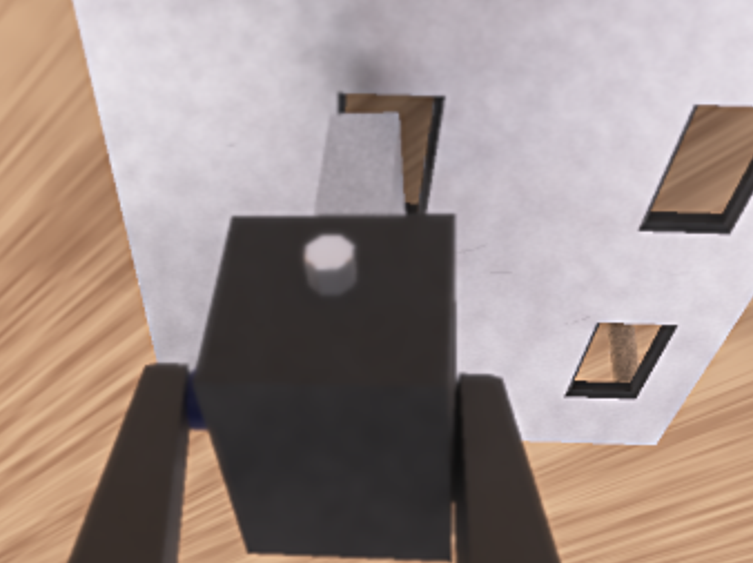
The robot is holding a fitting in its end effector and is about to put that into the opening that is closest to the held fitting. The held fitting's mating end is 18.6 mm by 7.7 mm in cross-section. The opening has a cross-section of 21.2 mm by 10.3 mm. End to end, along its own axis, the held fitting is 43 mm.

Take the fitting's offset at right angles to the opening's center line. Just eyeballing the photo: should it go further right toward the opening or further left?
It should go further right.
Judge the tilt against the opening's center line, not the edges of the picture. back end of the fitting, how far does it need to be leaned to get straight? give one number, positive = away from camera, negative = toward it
+9.1°
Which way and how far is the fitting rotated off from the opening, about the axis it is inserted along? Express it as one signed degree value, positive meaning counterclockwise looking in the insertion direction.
+7.7°
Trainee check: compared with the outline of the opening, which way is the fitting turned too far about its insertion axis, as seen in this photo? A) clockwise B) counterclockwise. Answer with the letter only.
B
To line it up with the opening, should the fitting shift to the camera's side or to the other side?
the other side
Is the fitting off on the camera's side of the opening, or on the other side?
the camera's side
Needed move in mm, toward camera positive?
-4.1 mm
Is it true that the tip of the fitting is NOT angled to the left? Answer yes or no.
yes
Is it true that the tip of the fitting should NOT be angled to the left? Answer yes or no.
no
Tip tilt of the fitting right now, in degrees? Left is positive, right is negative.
-4.0°
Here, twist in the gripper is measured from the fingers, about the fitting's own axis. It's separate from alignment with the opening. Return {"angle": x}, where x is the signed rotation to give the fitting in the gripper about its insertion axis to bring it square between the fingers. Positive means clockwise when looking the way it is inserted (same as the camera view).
{"angle": 7.4}
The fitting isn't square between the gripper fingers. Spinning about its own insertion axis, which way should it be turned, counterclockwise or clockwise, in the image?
clockwise
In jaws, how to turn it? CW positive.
+7.4°
